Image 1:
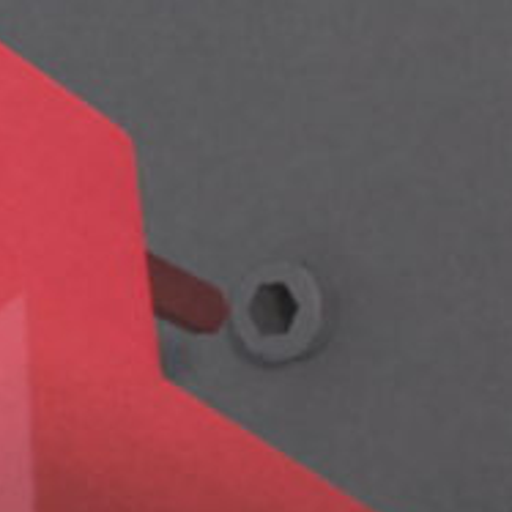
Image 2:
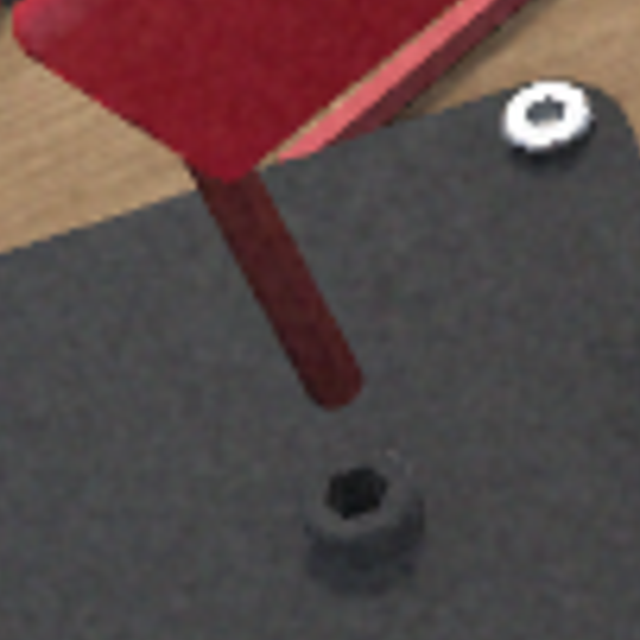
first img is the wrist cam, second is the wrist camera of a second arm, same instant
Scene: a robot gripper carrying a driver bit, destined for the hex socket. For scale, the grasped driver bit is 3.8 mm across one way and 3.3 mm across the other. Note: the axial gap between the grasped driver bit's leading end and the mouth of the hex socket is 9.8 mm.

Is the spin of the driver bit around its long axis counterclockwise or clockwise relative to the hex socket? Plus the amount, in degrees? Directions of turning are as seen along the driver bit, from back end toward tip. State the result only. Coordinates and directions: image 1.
Clockwise, 2°
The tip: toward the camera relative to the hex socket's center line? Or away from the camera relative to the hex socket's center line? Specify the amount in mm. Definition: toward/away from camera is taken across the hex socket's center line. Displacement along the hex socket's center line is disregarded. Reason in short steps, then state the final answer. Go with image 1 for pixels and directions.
Image 1: tip at [208, 312], hex socket at [272, 309]
Image 2: tip at [339, 392], hex socket at [356, 491]
Let g be the gap along the axis, d the offset away from image 1's camera, and s the offset downward in image 1
s ≈ 0.9 mm
In image 1 it looks 4.5 mm out along the axis: 0.52 g + 0.85 d - 0.01 s = 4.5
In image 2 it looks 6.3 mm out along the axis: 0.65 g - 0.56 d - 0.51 s = 6.3
Solving: g = 9.8 mm, d = -0.7 mm
Answer: Toward, 0.7 mm
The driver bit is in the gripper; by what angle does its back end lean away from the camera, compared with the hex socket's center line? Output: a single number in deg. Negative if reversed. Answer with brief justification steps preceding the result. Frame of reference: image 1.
Tip at [208, 312]
10 mm back along its center line: [136, 276]
If it were straight, that would be at [127, 303]
The difference has a component of 4.2 px toward the camera
At about 11.91 px/mm, that's 4.2 / 11.91 = 0.4 mm
Its back end leans asin(0.4 / 10) = 2° that way, so its tip points away from the camera
Answer: -2
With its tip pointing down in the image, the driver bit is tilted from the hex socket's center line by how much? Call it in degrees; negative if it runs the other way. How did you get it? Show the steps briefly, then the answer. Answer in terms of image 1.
Tip at [208, 312]
10 mm back along its center line: [136, 276]
If it were straight, that would be at [127, 303]
The difference has a component of 28.1 px up in the image
At about 14.66 px/mm, that's 28.1 / 14.66 = 1.9 mm
Its back end leans asin(1.9 / 10) = 11° that way, so its tip points down in the image
Answer: +11
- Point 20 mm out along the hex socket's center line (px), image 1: [118, 289]
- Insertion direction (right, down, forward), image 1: [0.67, 0.13, 0.73]
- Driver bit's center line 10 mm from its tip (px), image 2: [281, 281]
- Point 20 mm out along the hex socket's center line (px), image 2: [286, 293]
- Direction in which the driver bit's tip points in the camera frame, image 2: [0.39, 0.71, 0.59]
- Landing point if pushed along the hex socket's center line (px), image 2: [372, 487]
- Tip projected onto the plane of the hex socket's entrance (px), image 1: [279, 321]
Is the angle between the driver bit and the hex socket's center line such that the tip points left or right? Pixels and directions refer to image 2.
Right
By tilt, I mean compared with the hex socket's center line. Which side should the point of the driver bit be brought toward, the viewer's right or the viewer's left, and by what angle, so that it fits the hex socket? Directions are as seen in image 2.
The viewer's left, 7°
